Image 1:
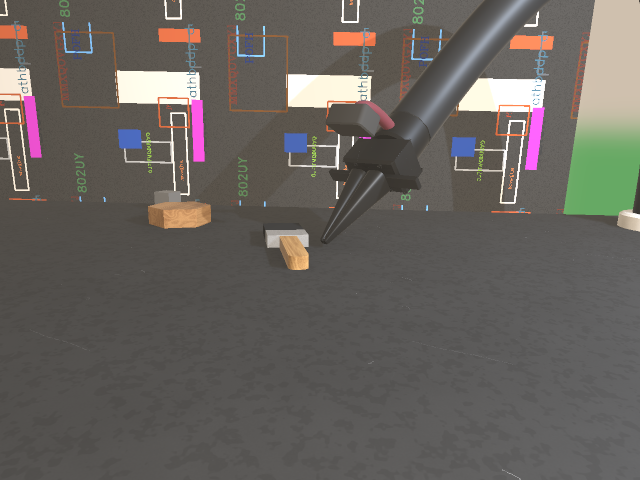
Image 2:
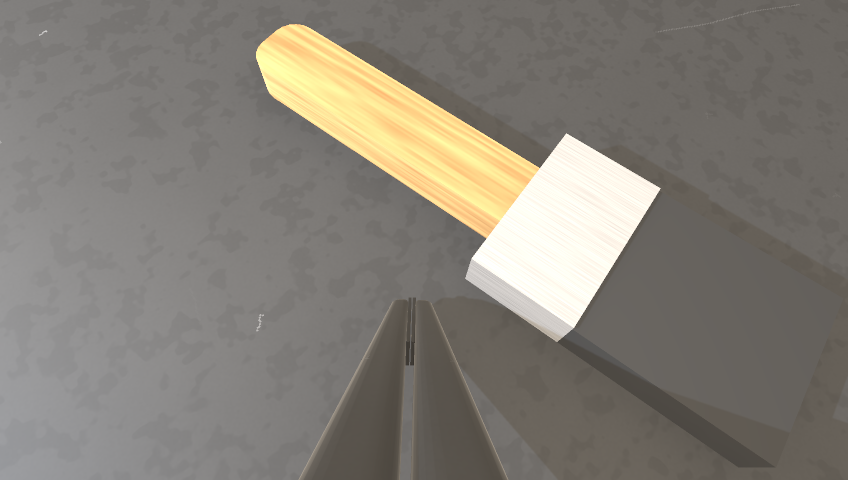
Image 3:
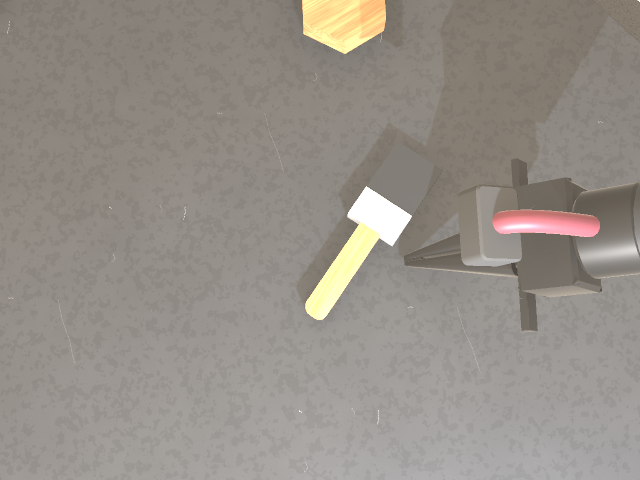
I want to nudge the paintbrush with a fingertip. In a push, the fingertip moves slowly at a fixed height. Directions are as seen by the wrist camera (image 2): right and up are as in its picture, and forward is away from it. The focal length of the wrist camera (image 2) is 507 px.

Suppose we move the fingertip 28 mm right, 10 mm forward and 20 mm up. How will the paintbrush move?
It slides along with almost no turn.
